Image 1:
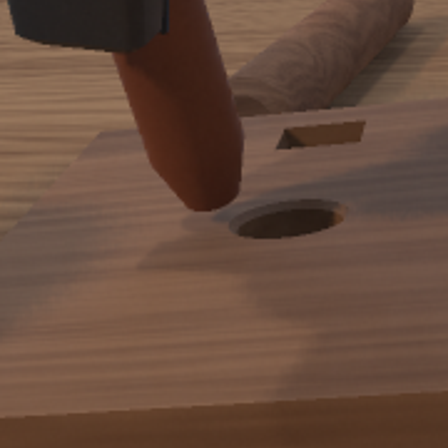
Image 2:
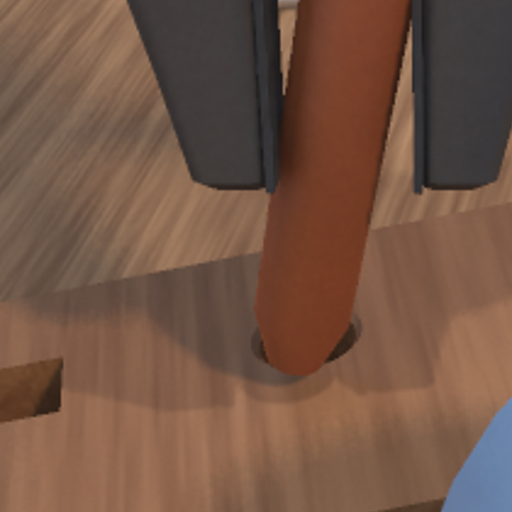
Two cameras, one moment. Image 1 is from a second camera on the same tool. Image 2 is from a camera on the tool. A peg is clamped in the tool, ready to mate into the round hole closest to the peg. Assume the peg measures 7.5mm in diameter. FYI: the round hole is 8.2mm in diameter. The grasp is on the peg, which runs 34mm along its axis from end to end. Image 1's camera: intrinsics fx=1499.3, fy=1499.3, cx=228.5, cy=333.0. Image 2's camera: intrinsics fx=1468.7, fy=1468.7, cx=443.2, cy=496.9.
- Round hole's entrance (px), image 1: [288, 218]
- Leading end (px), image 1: [212, 194]
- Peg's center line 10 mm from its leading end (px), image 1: [176, 84]
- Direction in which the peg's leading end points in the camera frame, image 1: [0.25, 0.74, 0.62]
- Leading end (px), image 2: [294, 357]
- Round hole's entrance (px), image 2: [306, 334]
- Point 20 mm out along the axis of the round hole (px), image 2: [255, 116]
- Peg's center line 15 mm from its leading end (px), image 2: [322, 197]
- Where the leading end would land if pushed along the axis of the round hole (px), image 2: [299, 378]
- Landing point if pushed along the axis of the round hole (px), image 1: [216, 220]

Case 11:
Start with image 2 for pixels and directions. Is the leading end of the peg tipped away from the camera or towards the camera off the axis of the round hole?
Away

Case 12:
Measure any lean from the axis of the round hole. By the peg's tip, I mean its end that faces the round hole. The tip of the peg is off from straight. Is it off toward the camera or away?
away

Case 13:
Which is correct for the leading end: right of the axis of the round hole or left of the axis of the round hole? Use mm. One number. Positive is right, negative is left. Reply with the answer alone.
-1.3

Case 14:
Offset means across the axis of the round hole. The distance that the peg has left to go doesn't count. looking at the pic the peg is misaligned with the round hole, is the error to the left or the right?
to the left

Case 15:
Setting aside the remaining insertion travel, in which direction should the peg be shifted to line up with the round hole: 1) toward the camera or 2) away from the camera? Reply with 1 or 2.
2

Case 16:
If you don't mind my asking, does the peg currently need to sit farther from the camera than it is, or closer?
farther

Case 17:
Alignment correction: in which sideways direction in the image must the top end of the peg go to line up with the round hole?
Left

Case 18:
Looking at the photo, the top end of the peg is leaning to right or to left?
right
